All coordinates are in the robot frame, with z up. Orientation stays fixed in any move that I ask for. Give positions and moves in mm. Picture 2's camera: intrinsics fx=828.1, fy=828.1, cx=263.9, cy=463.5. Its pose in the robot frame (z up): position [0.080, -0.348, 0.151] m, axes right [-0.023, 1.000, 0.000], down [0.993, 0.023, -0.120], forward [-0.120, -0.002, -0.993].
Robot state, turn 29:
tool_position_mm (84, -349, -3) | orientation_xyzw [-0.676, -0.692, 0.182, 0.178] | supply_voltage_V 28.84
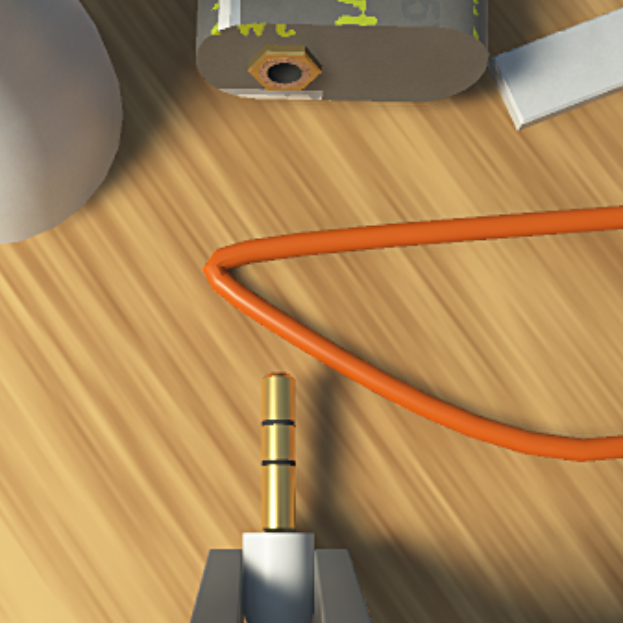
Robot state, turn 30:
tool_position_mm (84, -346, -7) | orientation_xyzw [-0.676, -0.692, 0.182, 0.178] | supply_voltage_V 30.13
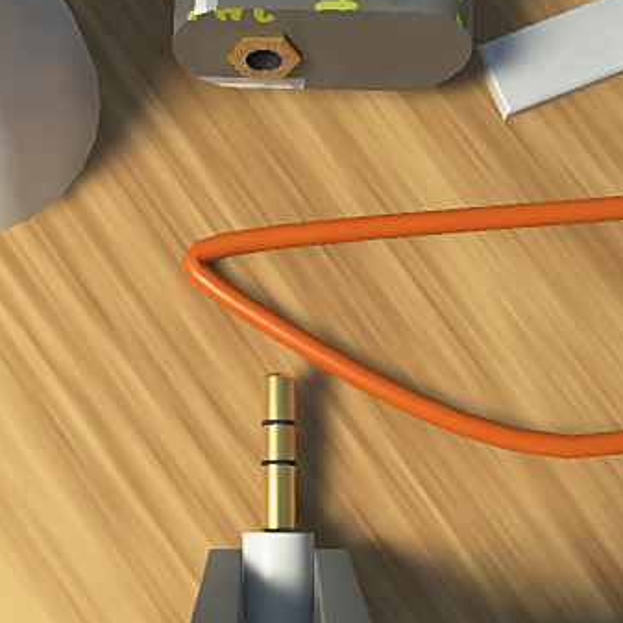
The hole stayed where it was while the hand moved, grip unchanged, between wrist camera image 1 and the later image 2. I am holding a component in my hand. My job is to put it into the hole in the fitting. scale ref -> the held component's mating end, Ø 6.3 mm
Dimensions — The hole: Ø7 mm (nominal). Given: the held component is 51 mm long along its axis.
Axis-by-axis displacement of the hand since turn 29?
(0, 3, -4)
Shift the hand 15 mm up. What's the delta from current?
(0, 0, 15)
